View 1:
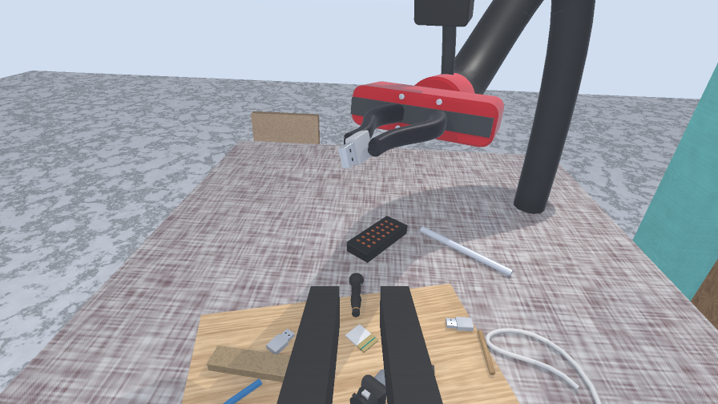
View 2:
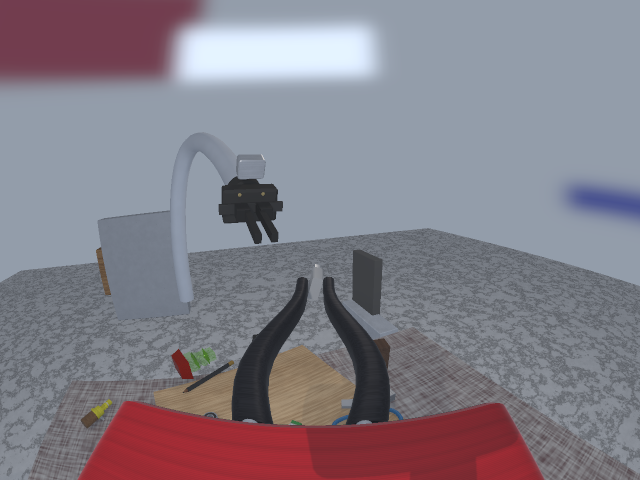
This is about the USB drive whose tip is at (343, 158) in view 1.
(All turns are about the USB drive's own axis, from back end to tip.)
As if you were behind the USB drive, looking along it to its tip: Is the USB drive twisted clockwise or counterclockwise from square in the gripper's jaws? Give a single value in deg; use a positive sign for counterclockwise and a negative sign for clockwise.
-16
